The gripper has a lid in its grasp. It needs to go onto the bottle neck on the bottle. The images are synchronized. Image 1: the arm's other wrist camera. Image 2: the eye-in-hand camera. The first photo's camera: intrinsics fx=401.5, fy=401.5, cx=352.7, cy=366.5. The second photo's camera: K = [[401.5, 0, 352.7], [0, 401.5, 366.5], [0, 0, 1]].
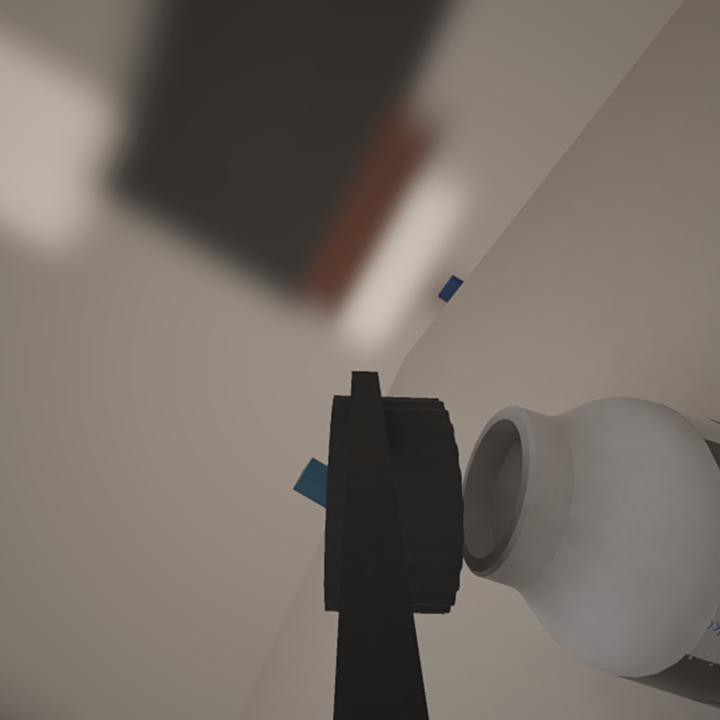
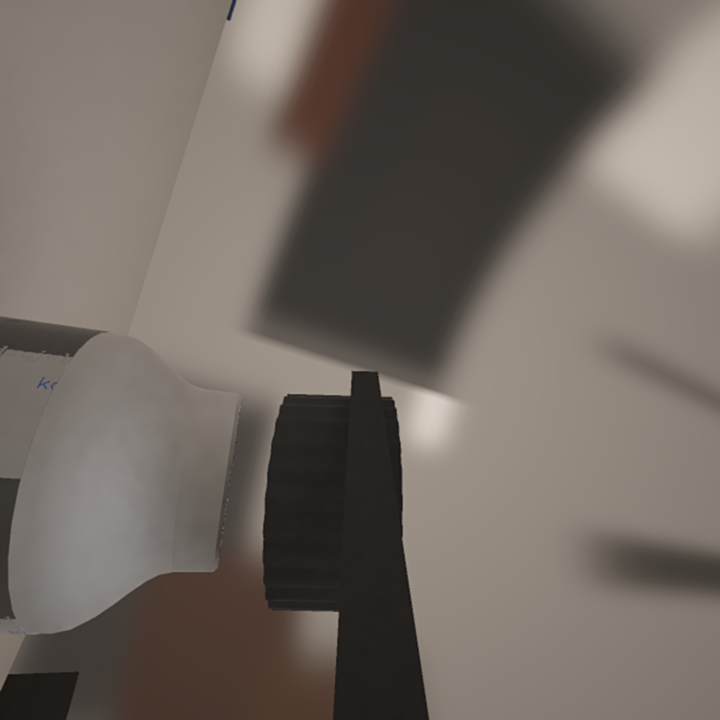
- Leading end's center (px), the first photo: (435, 497)
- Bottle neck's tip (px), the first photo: (488, 484)
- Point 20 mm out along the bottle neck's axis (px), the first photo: (427, 466)
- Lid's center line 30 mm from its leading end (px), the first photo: (336, 495)
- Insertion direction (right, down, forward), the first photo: [0.96, 0.29, -0.02]
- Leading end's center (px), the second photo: (284, 493)
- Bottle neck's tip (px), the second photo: (230, 477)
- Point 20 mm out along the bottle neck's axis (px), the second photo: (294, 481)
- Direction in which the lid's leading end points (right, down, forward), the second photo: [-1.00, -0.03, -0.01]
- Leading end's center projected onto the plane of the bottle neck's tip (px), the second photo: (228, 490)
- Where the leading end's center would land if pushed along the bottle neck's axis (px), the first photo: (487, 513)

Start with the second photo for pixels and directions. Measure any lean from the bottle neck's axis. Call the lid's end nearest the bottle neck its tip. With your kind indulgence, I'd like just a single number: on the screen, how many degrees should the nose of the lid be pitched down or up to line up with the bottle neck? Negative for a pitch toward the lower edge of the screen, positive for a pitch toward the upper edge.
+1.8°

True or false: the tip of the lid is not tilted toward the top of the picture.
True

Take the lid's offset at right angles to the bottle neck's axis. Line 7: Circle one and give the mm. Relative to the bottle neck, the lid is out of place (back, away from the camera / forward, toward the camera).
Forward, toward the camera, 8.4 mm

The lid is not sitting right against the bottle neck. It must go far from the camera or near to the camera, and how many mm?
Far from the camera, by 8.4 mm.

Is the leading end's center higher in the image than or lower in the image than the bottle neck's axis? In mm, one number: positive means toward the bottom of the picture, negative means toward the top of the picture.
3.9

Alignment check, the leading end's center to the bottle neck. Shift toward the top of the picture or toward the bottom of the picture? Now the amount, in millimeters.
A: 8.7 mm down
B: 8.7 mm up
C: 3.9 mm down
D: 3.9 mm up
D

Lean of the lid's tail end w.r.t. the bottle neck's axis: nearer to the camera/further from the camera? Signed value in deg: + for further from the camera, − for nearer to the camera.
-15.3

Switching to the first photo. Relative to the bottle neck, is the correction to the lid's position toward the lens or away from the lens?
Away from the lens

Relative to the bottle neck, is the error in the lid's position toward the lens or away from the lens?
Toward the lens
